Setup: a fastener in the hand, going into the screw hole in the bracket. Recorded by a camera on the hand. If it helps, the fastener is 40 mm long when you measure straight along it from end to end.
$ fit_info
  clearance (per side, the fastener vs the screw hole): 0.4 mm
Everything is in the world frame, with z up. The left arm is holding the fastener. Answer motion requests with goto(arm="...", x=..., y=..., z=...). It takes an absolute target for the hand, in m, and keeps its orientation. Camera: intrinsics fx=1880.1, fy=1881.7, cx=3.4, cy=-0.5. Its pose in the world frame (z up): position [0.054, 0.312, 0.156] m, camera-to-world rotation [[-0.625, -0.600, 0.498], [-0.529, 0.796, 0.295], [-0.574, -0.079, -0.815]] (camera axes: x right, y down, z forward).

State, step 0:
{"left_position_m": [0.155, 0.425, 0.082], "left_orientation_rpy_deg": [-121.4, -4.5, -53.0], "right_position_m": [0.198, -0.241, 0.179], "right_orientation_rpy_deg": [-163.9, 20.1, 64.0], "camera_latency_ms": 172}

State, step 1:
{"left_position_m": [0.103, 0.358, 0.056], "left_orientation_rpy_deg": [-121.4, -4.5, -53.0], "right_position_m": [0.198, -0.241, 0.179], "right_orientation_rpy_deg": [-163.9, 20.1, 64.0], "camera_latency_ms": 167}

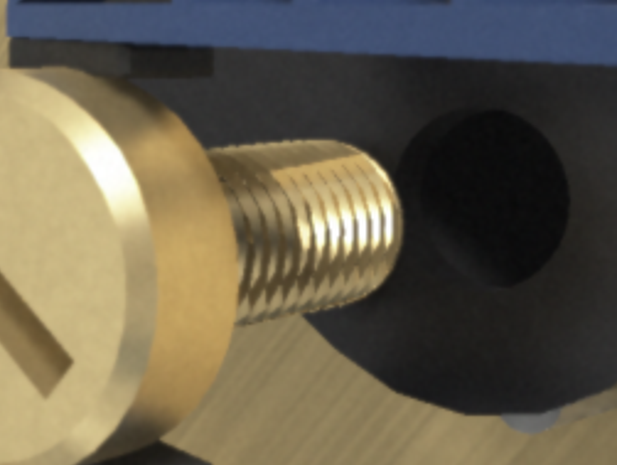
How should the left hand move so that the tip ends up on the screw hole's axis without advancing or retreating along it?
goto(arm="left", x=0.096, y=0.350, z=0.056)

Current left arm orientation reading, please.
[-121.4, -4.5, -53.0]
